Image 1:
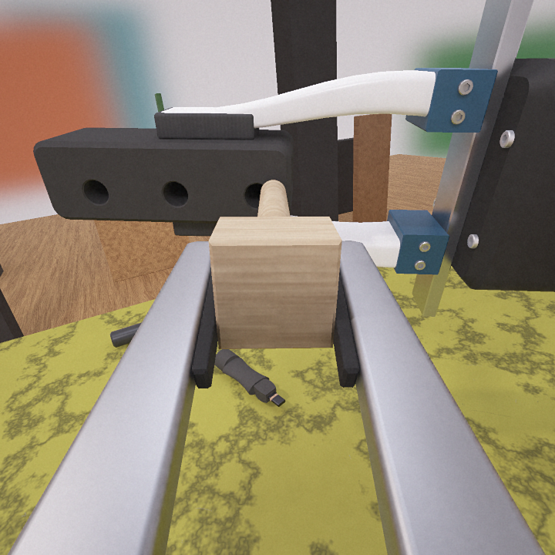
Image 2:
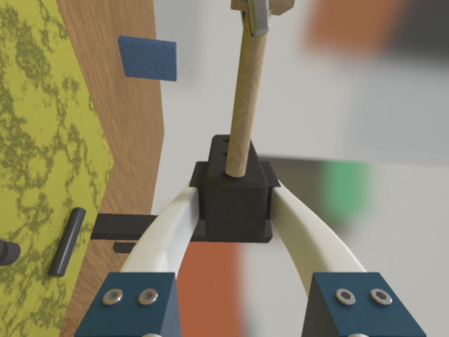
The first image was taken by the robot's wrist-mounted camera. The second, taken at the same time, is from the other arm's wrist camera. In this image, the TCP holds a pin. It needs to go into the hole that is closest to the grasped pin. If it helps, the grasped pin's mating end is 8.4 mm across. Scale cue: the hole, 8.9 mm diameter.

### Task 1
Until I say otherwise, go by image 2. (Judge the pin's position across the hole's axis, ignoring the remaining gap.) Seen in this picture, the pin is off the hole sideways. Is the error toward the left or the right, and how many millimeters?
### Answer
Toward the right, 2.7 mm

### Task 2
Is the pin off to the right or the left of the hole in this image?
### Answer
The right

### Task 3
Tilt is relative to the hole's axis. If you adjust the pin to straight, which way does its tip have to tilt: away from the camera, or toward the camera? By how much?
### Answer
Toward the camera, 5 degrees

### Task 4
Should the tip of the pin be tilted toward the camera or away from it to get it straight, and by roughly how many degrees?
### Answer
Toward the camera, 5°

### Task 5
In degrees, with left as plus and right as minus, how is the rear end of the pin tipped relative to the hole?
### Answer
-6°

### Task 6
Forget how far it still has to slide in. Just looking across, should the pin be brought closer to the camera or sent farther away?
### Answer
farther away
